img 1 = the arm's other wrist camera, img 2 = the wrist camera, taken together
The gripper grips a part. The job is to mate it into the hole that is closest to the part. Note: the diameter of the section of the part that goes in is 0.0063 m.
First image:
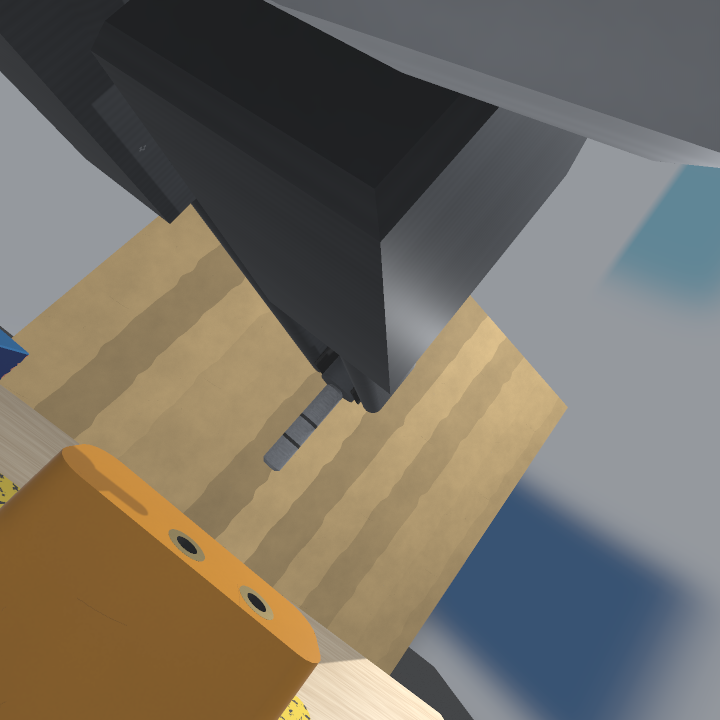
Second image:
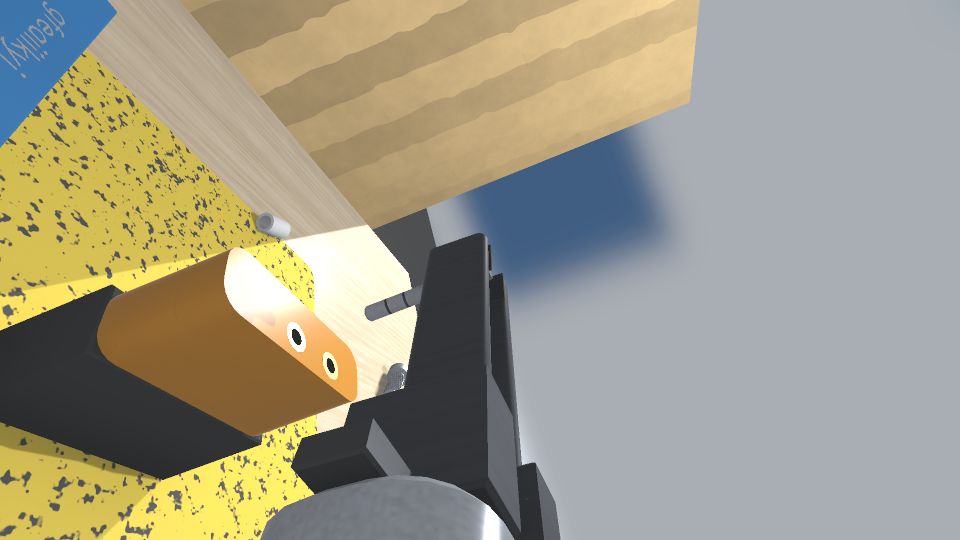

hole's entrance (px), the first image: [186, 545]
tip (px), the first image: [269, 466]
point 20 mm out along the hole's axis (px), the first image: [239, 485]
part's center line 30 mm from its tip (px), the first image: [336, 388]
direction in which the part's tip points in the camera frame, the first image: [-0.64, 0.73, -0.26]
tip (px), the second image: [367, 314]
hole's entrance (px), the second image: [296, 337]
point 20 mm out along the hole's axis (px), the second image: [342, 319]
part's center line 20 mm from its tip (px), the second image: [413, 296]
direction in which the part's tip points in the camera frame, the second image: [-0.93, 0.35, 0.10]
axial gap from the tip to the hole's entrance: 29 mm
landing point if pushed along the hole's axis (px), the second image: [300, 339]
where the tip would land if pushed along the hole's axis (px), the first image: [195, 551]
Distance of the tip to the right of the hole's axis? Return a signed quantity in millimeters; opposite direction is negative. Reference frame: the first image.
3
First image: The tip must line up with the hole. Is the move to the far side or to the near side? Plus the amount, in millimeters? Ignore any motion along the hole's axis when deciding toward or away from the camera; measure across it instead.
near side, 1 mm
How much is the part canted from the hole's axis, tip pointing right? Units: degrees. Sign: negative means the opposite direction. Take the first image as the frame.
0
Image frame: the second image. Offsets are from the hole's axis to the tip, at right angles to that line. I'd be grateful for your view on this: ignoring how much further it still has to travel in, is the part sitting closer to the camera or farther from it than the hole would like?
farther
